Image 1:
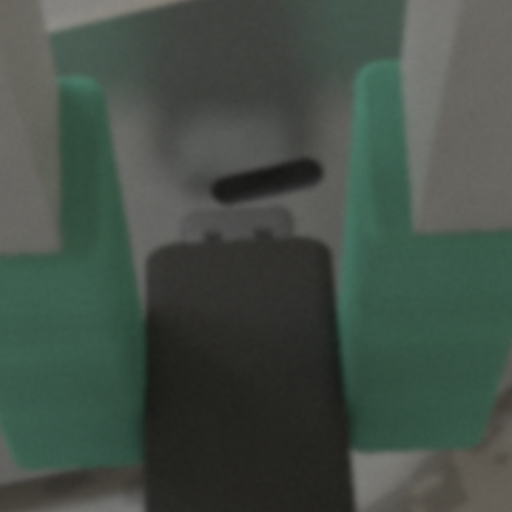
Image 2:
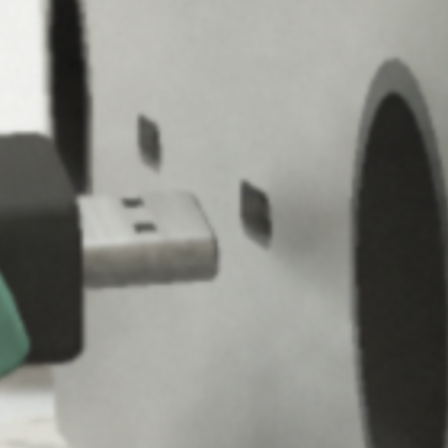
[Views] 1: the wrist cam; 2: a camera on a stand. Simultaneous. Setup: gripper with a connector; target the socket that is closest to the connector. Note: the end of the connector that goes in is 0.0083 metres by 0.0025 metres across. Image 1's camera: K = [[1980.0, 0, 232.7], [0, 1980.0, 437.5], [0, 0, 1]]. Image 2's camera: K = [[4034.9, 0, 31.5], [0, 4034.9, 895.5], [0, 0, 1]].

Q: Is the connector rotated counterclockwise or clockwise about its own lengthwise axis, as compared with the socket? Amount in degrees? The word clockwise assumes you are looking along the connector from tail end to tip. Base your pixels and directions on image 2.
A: 13° clockwise

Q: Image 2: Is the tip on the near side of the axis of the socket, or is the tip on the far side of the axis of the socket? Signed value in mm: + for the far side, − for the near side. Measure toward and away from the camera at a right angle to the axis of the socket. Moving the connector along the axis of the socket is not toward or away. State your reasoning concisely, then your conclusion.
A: Image 2: tip at (205, 234), socket at (255, 214)
Image 1: tip at (237, 219), socket at (267, 182)
Let g be the gap along the axis, d the offset away from image 2's camera, and s the offset downward in image 2
s ≈ 0.8 mm
In image 2 it looks 2.5 mm out along the axis: 0.98 g + 0.18 d = 2.5
In image 1 it looks -2.4 mm across the axis (right is positive): -0.95 d + 0.33 s = -2.4
Solving: g = 2.0 mm, d = 2.8 mm
Final answer: 2.8

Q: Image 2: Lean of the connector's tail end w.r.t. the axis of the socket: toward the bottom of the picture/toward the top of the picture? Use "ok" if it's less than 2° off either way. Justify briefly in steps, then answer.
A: Tip at (205, 234)
10 mm back along its center line: (5, 248)
If it were straight, that would be at (5, 246)
The difference has a component of 2.5 px toward the bottom of the picture
At about 20.54 px/mm, that's 2.5 / 20.54 = 0.1 mm
Its tail end leans asin(0.1 / 10) = 1° that way, so its tip points toward the top of the picture
Final answer: ok
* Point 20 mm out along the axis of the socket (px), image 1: (277, 366)
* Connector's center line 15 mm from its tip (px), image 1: (243, 359)
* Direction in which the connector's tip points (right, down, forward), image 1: [-0.03, -0.71, 0.70]
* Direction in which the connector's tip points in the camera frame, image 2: [0.99, -0.09, 0.11]
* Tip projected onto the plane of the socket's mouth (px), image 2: (246, 232)
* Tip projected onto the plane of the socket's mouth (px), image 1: (236, 202)
